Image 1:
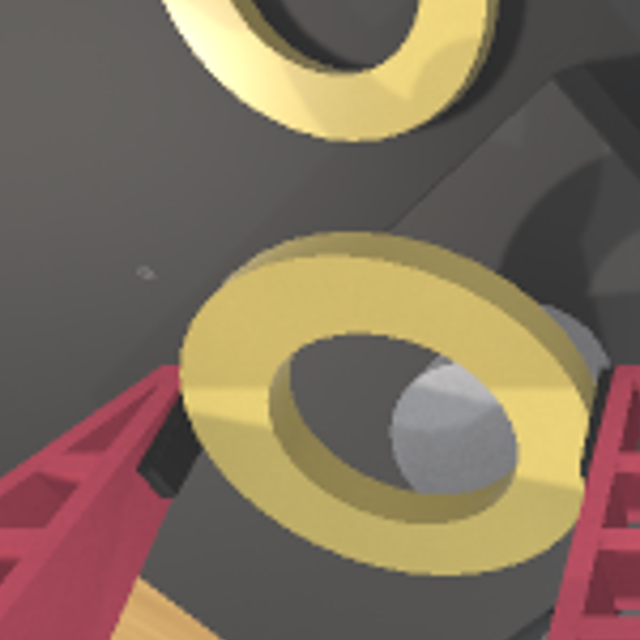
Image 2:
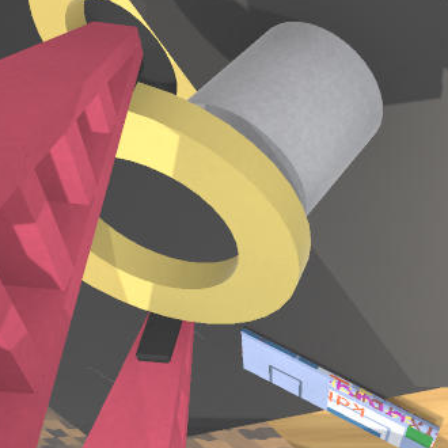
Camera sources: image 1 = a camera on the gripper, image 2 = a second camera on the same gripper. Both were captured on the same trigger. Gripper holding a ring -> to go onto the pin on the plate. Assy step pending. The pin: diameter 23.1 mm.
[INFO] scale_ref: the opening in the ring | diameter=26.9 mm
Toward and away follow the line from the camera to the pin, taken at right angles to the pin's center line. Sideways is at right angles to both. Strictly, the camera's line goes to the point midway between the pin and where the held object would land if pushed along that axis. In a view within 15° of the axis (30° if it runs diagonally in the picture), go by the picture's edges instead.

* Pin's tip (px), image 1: [484, 448]
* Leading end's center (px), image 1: [411, 407]
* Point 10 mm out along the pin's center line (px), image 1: [457, 487]
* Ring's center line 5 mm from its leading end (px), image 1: [396, 434]
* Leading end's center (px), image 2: [162, 201]
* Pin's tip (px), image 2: [235, 172]
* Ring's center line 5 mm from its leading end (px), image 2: [146, 226]
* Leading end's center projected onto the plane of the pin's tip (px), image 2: [190, 175]
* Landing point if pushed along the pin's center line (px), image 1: [431, 386]
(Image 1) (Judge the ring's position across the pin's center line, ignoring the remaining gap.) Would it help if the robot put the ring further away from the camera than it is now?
Yes
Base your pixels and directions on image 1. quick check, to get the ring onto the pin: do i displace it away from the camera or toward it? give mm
away from the camera, 2.8 mm
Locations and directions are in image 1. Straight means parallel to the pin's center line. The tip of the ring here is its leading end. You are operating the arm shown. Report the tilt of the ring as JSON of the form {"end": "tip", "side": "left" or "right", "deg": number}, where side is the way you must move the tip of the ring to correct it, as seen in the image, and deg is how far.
{"end": "tip", "side": "right", "deg": 8}
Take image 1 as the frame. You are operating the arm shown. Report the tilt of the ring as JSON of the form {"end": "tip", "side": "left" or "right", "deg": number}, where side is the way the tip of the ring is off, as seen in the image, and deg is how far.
{"end": "tip", "side": "left", "deg": 8}
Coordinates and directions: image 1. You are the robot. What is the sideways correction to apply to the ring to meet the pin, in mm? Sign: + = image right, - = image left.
+9.5 mm
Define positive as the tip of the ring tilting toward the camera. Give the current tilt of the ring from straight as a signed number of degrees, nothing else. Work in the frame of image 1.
9
